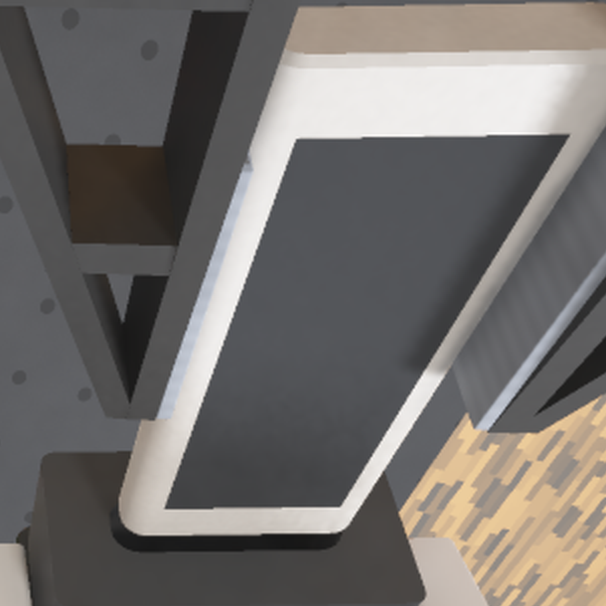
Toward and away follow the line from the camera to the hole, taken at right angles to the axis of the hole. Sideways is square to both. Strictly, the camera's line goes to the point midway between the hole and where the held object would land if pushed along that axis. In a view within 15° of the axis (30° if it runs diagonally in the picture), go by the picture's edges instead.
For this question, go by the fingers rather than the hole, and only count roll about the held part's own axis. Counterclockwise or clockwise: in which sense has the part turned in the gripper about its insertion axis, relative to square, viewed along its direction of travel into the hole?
Counterclockwise
